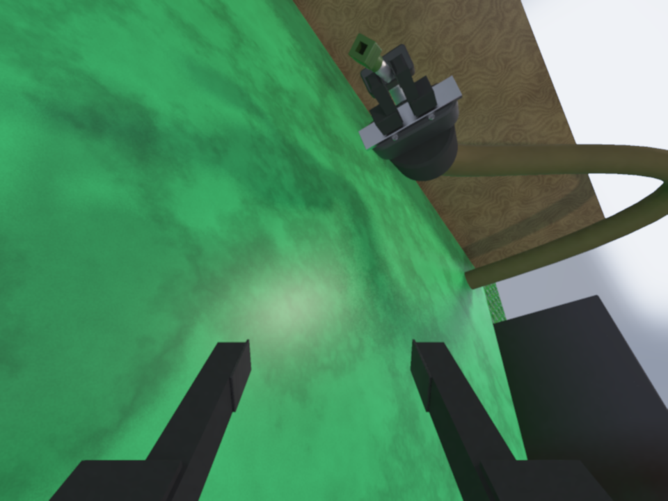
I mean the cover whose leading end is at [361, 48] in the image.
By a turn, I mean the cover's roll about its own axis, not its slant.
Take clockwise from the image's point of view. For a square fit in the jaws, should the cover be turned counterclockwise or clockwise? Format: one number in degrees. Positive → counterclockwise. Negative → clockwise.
-29.9

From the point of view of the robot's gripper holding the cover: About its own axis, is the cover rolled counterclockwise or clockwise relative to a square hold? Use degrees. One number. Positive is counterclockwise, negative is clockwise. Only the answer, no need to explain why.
-29.9

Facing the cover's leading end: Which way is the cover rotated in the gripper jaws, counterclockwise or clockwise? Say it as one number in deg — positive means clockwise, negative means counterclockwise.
-29.9

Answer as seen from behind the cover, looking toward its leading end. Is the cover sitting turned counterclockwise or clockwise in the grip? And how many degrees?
29.9 degrees clockwise
